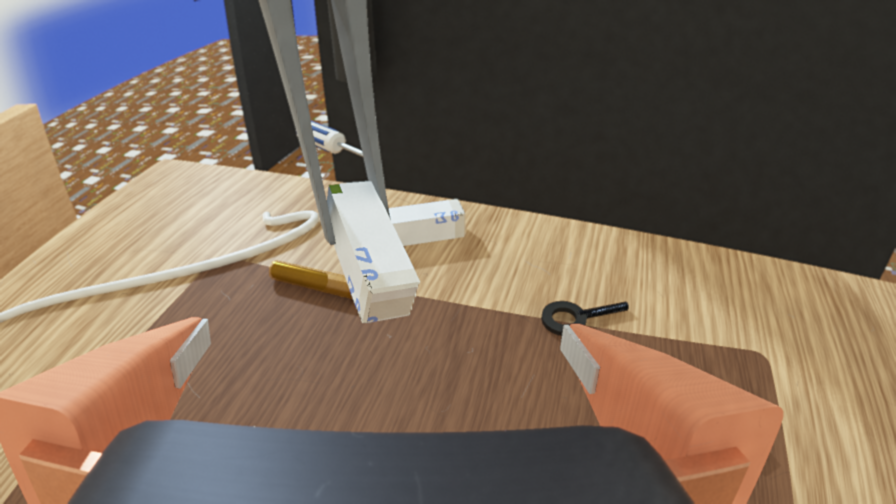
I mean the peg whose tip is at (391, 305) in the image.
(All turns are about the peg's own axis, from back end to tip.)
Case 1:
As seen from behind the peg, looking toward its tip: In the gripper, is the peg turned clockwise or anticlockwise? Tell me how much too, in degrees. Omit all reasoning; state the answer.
10 deg anticlockwise

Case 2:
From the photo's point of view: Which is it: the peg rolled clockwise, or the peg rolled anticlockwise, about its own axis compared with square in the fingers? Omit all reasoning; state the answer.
clockwise

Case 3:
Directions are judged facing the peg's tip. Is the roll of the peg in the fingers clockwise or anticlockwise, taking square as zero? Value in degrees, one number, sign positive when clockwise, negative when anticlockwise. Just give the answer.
10
